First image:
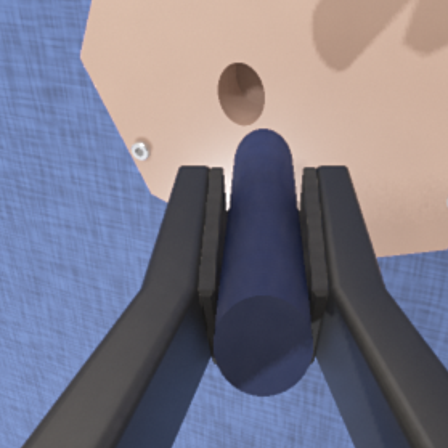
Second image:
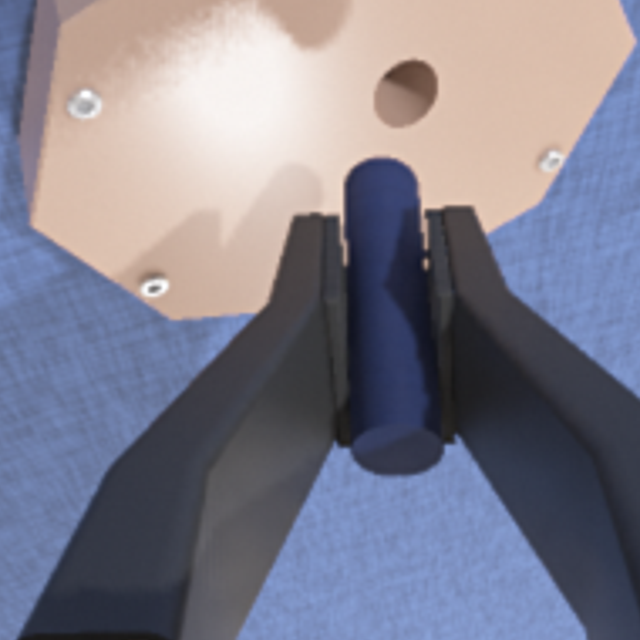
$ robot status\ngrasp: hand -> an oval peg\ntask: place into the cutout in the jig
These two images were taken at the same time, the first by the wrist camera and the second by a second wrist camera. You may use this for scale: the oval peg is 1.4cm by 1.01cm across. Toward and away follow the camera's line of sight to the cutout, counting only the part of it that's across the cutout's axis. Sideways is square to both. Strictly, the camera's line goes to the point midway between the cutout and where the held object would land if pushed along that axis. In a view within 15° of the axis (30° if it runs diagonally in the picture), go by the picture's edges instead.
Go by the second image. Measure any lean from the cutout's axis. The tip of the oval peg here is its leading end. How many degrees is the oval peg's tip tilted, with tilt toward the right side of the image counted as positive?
17°

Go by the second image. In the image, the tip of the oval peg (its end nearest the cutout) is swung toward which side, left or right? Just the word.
right

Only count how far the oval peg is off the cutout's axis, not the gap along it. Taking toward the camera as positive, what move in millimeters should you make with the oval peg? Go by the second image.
-6.4 mm

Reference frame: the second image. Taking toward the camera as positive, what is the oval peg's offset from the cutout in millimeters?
6.4 mm

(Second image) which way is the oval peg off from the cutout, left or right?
left

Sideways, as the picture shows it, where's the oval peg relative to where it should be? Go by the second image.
Too far left
